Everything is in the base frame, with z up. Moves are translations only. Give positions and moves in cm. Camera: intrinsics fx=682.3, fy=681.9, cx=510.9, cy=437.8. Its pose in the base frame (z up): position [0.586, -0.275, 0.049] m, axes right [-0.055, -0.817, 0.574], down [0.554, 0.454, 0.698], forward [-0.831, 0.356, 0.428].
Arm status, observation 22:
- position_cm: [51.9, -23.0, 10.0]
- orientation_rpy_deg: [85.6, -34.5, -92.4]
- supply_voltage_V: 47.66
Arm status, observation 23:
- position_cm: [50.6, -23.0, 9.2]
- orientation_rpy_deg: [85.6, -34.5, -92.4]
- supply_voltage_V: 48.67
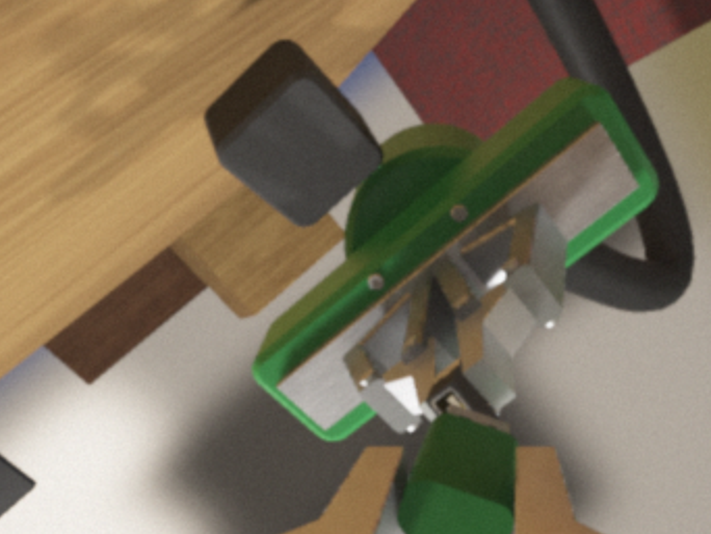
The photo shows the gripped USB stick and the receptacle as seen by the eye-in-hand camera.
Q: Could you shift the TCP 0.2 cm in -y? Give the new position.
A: [50.6, -23.2, 9.2]

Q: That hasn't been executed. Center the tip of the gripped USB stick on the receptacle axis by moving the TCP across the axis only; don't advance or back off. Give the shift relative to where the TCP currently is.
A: [0.1, 0.5, 0.0]

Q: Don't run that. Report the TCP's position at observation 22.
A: [51.9, -23.0, 10.0]

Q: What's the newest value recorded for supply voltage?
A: 48.67 V
